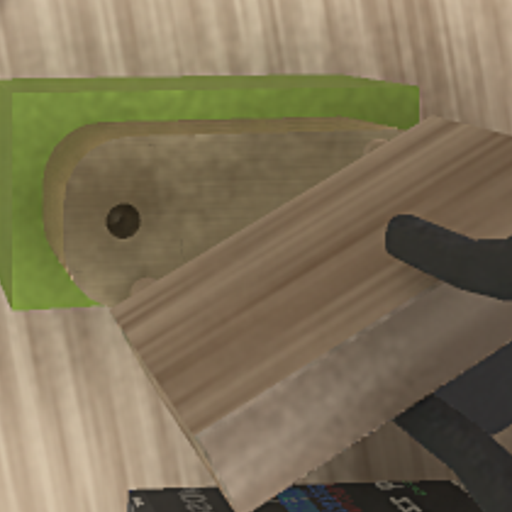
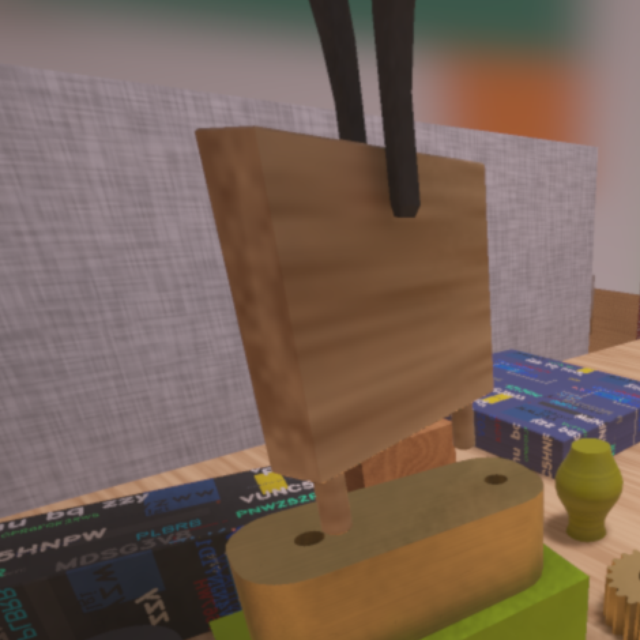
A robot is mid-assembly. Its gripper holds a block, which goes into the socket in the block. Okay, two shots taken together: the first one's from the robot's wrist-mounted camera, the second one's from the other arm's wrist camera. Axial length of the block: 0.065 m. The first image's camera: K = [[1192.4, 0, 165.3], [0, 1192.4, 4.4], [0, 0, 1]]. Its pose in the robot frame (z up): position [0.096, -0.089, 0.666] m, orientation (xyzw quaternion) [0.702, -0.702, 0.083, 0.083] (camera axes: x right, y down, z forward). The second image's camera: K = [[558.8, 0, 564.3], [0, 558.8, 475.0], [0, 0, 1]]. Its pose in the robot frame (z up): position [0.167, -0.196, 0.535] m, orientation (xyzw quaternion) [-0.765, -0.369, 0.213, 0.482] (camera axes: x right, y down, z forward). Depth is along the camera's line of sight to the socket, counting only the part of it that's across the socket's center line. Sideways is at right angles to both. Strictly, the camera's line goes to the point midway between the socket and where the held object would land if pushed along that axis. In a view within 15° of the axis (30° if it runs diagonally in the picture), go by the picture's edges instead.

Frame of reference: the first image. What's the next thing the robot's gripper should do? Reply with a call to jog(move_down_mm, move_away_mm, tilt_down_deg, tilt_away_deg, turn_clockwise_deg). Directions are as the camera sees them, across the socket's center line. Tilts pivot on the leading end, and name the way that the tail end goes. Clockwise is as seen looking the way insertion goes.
jog(-0.1, 0.2, -1, -1, 28)
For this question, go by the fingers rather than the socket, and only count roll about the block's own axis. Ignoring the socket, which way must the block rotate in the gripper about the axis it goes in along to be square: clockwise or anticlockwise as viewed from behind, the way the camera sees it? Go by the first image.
clockwise
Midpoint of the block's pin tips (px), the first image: [263, 221]
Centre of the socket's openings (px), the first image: [253, 215]
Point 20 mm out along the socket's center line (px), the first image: [292, 237]
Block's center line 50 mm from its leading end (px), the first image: [386, 301]
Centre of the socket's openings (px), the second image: [412, 505]
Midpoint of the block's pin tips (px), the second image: [410, 481]
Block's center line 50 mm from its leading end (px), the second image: [383, 240]
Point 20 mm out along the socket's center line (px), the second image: [403, 424]
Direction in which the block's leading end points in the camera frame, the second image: [-0.02, 0.90, 0.43]
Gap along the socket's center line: 6.1 mm
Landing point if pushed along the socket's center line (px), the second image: [413, 505]
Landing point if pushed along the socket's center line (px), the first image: [252, 215]
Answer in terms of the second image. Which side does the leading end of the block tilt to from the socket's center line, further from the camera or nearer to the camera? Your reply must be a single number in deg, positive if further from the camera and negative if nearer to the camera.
-1
